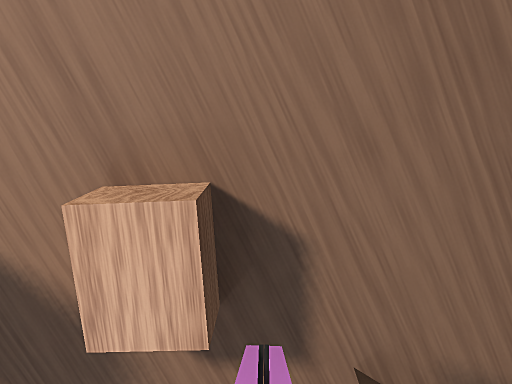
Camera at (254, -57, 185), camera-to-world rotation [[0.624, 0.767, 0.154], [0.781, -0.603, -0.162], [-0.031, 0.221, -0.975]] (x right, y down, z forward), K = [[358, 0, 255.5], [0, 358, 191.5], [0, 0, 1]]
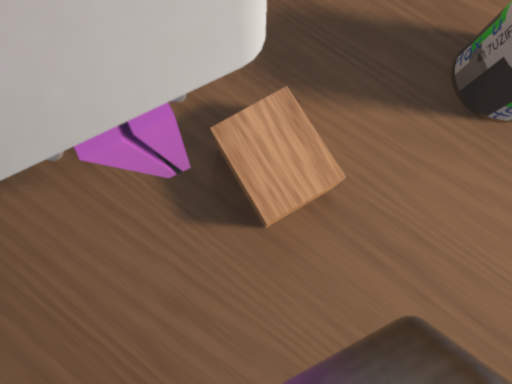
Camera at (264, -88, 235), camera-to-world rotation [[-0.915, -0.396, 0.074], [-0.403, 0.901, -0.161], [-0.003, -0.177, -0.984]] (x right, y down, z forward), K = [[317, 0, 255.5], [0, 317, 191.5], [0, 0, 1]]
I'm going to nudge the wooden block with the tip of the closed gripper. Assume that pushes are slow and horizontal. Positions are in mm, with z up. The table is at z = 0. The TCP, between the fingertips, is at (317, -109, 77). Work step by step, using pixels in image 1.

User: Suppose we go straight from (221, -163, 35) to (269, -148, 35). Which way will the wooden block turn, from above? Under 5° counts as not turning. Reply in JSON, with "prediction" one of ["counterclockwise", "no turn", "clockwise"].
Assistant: Center of mass: (151, 262)
Path: (33, 204) to (130, 264)
Looking along the push, its line passes 3 mm left of the center of mass.
The fingertip meets that side 37° from head-on, so it slides along it, and the force ends up left of the center of mass.
That turns it clockwise.
Answer: {"prediction": "clockwise"}
